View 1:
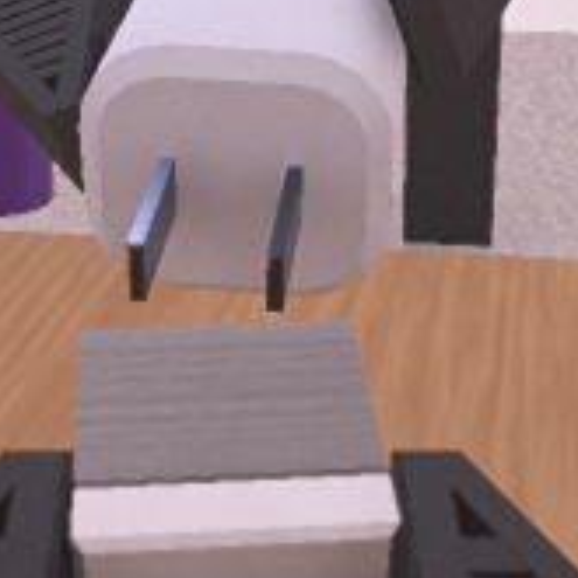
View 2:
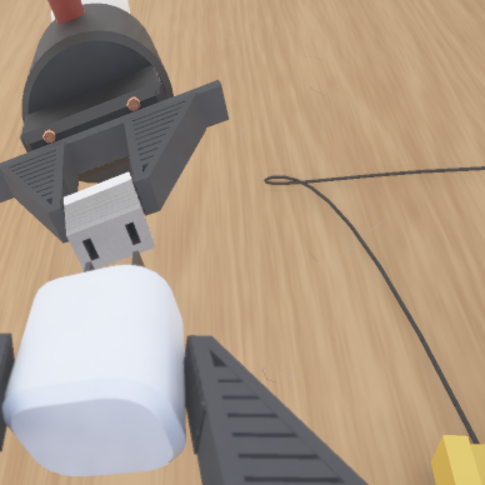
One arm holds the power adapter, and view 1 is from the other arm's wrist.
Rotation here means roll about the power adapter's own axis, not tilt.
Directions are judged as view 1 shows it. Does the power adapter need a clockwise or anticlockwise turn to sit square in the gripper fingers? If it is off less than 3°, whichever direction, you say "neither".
anticlockwise
